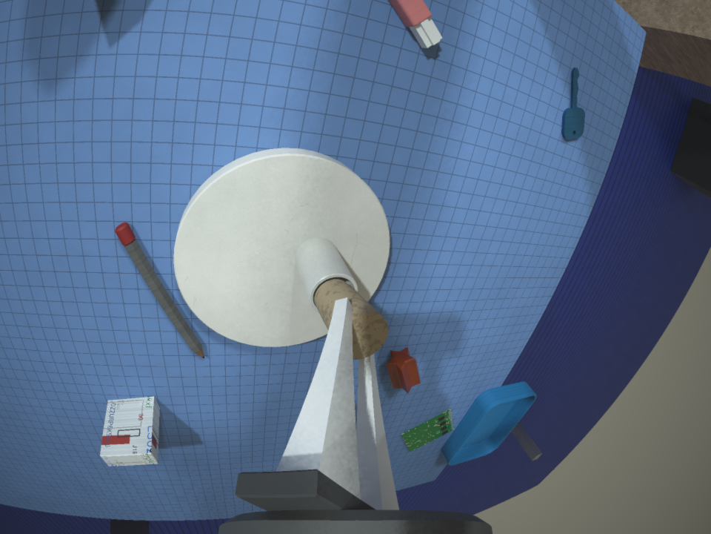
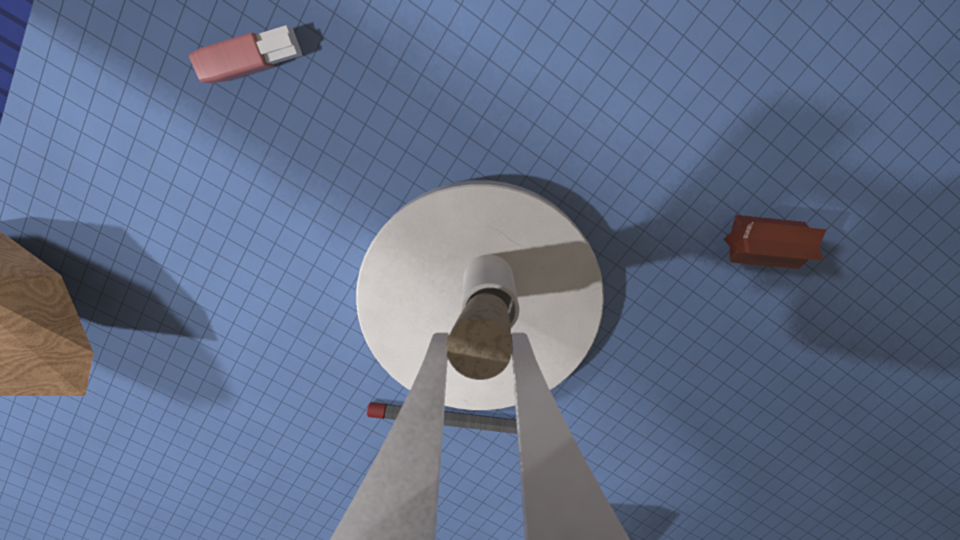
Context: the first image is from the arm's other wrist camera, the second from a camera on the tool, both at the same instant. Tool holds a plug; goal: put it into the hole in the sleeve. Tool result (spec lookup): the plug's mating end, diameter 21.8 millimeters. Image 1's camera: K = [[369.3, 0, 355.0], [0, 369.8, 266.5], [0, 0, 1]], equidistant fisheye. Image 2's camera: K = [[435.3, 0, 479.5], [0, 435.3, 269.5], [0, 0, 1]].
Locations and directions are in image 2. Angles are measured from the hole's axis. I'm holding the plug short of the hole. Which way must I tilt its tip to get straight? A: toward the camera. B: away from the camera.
A

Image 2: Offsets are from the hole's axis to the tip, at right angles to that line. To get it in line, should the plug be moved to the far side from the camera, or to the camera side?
To the camera side, 0.7 mm.

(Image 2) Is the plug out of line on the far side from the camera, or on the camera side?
On the far side from the camera, 0.7 mm.

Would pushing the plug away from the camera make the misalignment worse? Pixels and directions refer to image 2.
Yes

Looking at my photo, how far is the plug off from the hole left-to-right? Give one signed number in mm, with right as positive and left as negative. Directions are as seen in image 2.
-1.8 mm

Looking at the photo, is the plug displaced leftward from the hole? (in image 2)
Yes

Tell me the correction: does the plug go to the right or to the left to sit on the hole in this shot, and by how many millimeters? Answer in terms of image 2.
To the right, 1.8 millimeters

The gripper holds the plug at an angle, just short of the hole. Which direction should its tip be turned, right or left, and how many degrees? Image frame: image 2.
Left, 4 degrees
